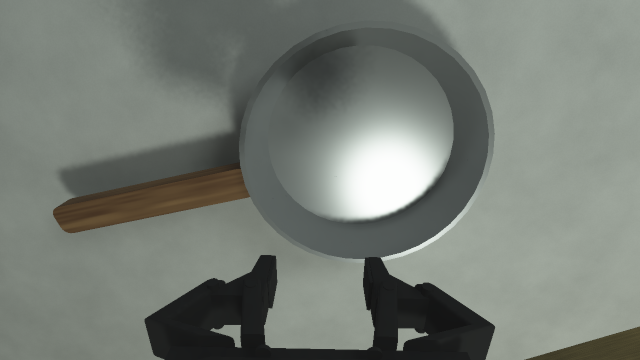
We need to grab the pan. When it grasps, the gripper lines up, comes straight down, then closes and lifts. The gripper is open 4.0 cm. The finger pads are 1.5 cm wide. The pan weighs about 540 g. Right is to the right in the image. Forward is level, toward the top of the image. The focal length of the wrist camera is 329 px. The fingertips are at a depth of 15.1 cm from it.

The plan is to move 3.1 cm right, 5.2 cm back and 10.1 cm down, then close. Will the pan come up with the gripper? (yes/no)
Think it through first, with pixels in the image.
Open fingertips: [335, 240] and [385, 241]
Their height above the table: 1.4 cm
Way in: a finger hits the pan at [334, 259].
Answer: no

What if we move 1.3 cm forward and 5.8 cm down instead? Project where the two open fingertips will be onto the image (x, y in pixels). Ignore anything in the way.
[288, 189] and [354, 191]

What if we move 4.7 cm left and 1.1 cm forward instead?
[170, 249] and [258, 250]

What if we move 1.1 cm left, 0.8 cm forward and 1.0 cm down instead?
[256, 242] and [340, 243]

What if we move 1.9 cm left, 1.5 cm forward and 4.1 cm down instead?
[251, 199] and [323, 200]

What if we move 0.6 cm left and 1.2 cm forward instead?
[263, 247] and [352, 248]

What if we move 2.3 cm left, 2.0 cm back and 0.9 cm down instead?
[236, 287] and [314, 289]

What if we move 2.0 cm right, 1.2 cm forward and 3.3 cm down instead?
[321, 211] and [395, 212]
